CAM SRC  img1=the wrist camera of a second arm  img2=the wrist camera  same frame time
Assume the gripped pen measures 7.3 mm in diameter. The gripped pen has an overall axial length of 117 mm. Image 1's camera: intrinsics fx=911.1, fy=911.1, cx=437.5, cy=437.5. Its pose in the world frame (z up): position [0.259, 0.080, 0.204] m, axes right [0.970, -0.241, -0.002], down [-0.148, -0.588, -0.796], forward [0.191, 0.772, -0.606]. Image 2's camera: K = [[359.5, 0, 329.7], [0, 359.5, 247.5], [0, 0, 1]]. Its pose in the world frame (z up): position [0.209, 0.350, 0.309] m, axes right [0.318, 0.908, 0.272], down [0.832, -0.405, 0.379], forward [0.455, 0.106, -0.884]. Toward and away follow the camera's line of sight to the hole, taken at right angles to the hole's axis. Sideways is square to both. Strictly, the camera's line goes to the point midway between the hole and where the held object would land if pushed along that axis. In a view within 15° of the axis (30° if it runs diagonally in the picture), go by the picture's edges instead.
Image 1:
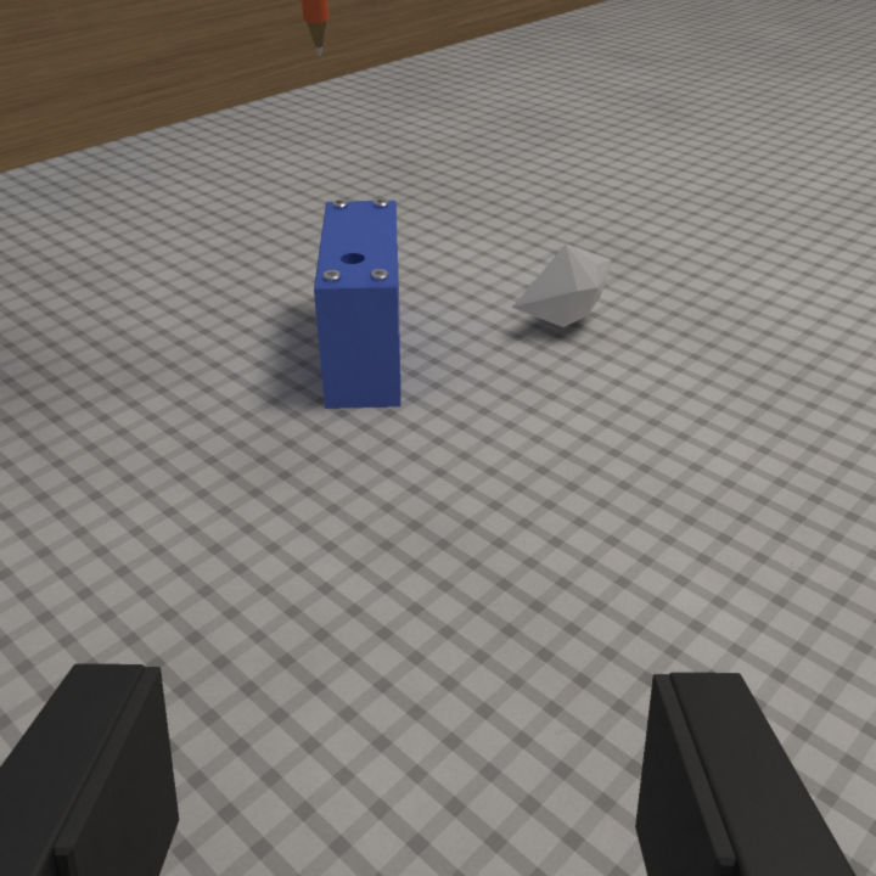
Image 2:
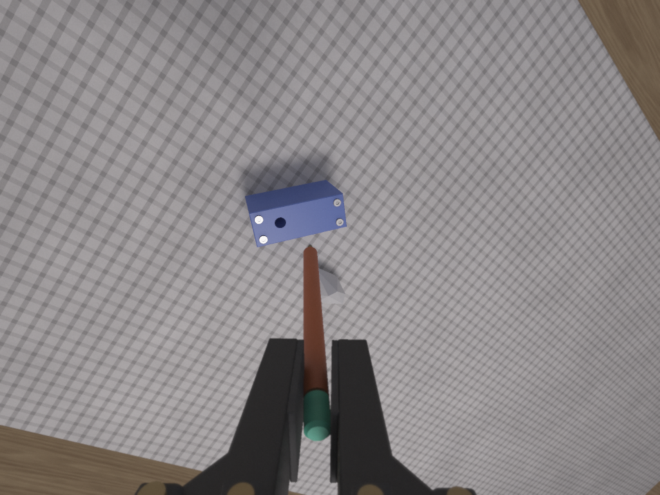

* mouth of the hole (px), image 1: (352, 258)
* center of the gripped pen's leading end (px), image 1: (319, 55)
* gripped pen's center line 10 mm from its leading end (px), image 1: (316, 21)
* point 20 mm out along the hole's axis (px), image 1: (348, 200)
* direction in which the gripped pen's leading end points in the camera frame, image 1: [0.00, 0.65, 0.76]
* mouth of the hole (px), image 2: (280, 222)
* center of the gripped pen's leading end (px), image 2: (309, 244)
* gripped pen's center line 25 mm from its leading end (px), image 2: (310, 265)
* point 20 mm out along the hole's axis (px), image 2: (284, 232)
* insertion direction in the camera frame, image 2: [-0.27, -0.38, 0.88]
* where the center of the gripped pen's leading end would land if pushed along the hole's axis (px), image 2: (290, 211)
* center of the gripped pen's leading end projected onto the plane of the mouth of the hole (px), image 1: (334, 247)

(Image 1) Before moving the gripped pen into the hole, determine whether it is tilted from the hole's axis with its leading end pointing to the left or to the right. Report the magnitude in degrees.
1° right

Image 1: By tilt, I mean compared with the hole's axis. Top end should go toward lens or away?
away

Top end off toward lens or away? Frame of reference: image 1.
toward

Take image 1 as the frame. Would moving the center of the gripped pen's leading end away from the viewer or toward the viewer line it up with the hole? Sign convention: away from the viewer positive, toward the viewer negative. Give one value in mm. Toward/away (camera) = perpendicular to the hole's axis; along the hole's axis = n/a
-8.8

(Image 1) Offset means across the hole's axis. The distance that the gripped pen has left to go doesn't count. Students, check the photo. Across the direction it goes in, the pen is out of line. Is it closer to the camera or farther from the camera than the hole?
Farther

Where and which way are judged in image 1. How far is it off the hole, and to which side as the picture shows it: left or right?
5.7 mm to the left

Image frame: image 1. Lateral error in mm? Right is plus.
-5.7 mm
